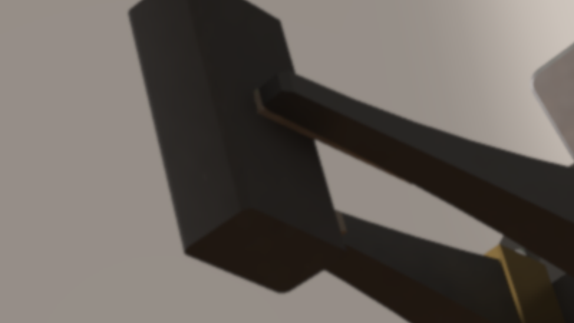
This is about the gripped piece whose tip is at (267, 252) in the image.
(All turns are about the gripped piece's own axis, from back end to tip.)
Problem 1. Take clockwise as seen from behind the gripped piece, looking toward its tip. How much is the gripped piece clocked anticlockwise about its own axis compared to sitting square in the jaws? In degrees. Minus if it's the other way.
4
